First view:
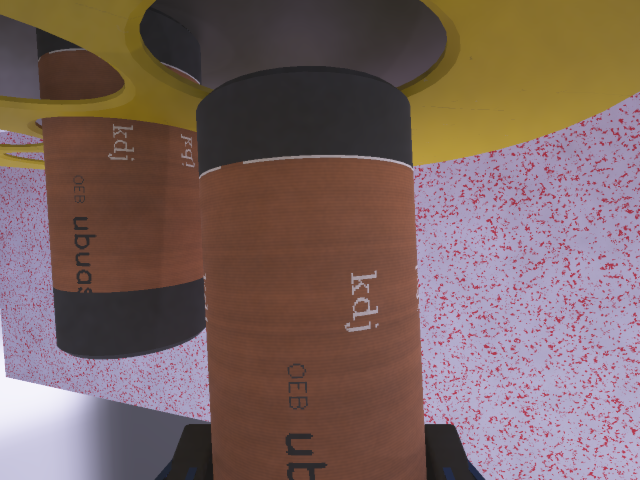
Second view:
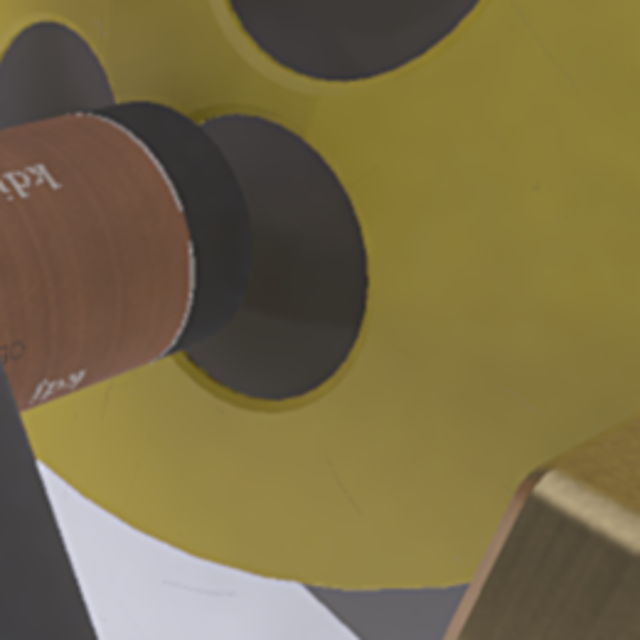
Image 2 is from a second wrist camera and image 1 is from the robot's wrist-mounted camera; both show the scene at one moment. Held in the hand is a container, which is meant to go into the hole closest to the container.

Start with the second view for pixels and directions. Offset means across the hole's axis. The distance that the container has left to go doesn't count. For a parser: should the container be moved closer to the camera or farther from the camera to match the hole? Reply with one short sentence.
It should be moved closer to the camera.
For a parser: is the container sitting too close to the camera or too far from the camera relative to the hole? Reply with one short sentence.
It is too far from the camera.
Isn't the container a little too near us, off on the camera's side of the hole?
No
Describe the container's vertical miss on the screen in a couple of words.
Too far up
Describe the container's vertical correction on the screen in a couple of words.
Move it down
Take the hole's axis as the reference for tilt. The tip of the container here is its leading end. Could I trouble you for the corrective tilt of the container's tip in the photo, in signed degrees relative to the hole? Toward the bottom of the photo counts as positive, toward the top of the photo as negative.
+5°
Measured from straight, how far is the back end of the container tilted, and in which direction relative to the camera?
2°, toward the camera
